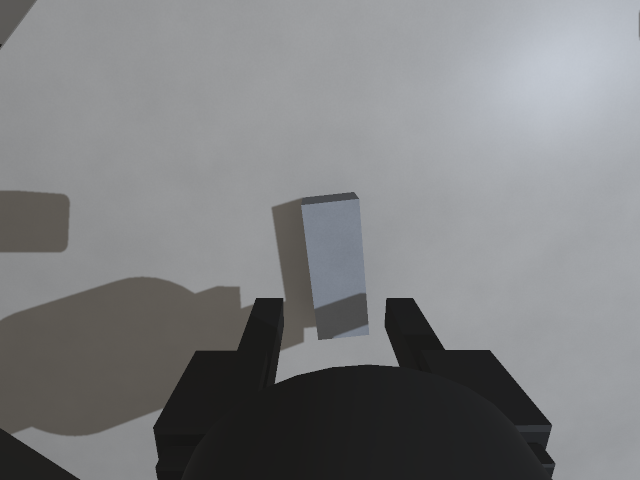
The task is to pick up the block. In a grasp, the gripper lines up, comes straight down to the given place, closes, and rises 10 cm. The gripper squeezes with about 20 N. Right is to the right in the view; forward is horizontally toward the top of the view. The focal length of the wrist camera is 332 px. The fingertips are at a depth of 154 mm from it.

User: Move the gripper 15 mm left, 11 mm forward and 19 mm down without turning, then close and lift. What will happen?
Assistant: A finger hits the block on the way in.

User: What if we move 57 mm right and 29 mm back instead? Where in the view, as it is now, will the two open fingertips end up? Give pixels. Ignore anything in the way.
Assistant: (402, 362) and (497, 362)

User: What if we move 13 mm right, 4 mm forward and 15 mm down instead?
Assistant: (312, 289) and (405, 289)
